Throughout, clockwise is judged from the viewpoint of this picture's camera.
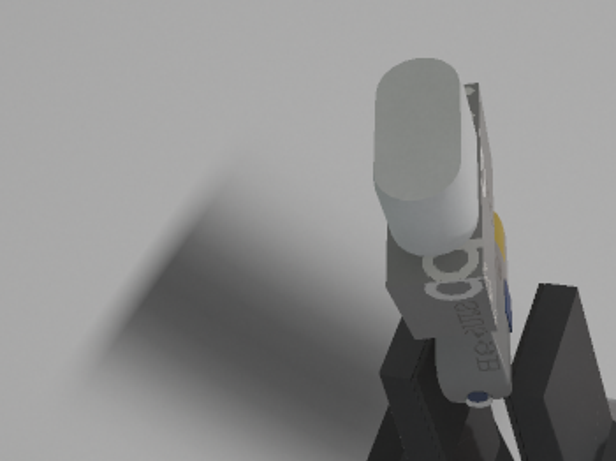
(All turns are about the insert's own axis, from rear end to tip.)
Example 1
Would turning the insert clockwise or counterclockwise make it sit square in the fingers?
clockwise
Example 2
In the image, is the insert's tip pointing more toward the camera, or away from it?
toward
